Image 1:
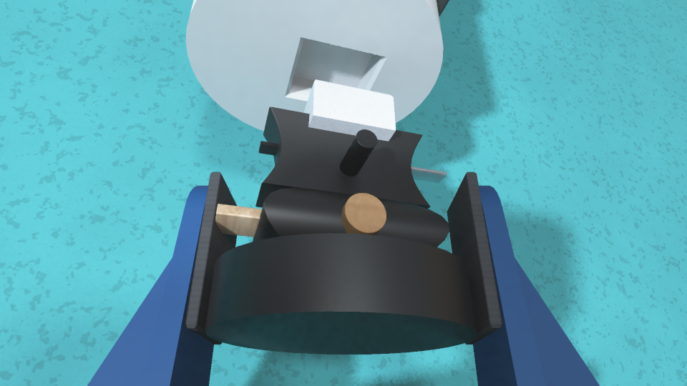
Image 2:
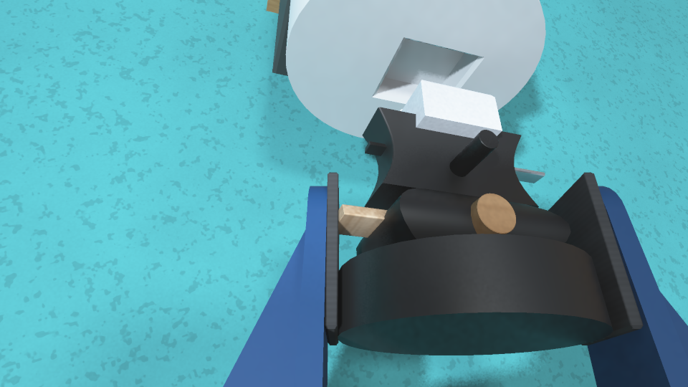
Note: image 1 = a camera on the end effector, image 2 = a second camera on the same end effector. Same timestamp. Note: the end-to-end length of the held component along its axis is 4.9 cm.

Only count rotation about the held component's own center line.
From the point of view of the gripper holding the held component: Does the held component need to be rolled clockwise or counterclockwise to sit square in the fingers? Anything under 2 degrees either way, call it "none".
counterclockwise

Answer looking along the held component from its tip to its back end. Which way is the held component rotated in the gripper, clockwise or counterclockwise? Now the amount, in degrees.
17 degrees counterclockwise
